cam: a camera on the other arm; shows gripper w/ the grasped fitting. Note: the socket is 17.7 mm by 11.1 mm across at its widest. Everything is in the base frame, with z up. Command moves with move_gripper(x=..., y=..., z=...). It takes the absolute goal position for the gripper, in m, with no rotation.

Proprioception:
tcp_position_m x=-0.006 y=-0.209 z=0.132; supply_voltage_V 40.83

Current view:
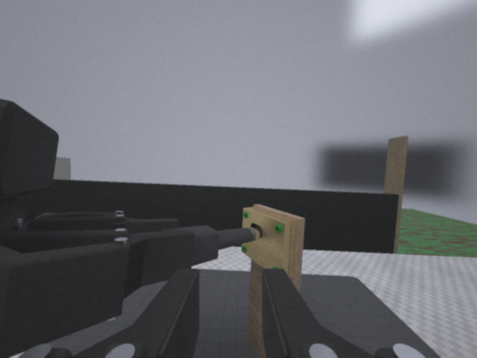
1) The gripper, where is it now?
x=-0.006 y=-0.209 z=0.132
